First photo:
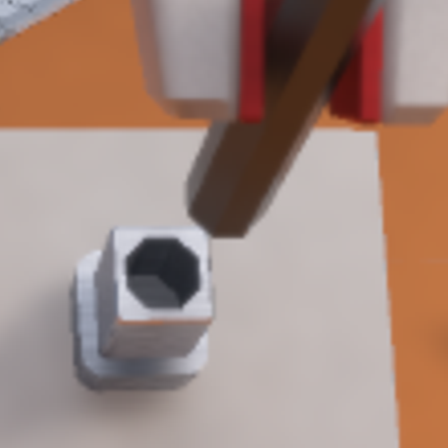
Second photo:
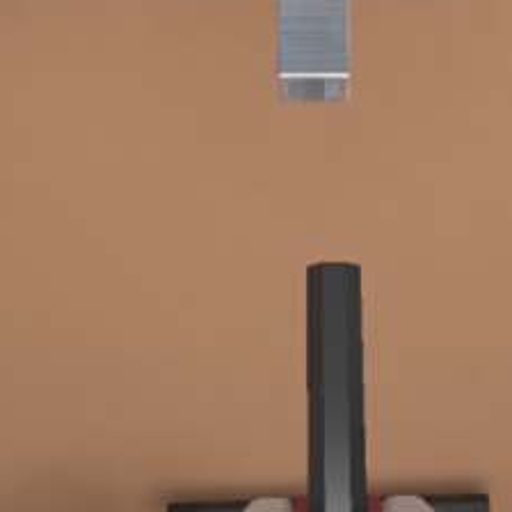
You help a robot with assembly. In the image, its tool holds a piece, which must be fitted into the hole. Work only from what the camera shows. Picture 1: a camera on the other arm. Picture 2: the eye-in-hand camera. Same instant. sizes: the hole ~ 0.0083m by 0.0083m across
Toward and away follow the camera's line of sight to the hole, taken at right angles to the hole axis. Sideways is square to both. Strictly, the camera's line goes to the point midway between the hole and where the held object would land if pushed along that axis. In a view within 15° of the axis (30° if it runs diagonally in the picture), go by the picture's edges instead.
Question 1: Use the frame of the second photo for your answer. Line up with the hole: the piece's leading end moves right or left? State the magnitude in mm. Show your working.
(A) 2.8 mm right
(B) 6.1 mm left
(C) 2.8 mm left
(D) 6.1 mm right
Tip at (333, 269), hole at (313, 90)
Gap along the axis ≈ 27.5 mm
Pushed straight in, it lands at (332, 88)
Its miss has a component of 18.9 px right
Scale that way ≈ 6.68 px/mm
Offset = 18.9 / 6.68 = 2.8 mm
Final answer: C

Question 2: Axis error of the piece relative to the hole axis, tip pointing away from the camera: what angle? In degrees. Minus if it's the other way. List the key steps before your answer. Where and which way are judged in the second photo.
If it were straight, the piece would be seen about 77° from end-on
It's seen about 74° from end-on
Its rear end leans 77 - 74 = 3° toward the camera, so its tip points away from the camera
Final answer: 3
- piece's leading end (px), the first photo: (224, 199)
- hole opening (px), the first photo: (163, 273)
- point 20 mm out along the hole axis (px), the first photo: (186, 227)
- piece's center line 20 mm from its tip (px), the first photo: (259, 129)
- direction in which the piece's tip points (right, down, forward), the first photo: [-0.28, 0.16, 0.95]
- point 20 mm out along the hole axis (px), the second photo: (313, 219)
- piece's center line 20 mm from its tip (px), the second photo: (335, 413)
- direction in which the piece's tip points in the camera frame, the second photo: [-0.03, -0.92, 0.39]
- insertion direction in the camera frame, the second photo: [-0.02, -0.94, 0.34]
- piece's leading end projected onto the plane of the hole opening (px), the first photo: (188, 265)
